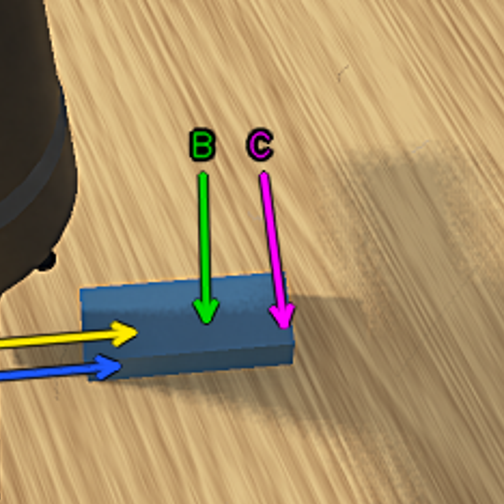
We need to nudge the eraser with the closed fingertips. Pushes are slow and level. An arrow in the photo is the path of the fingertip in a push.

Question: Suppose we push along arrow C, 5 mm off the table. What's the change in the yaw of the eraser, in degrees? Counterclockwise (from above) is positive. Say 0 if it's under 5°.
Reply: -25
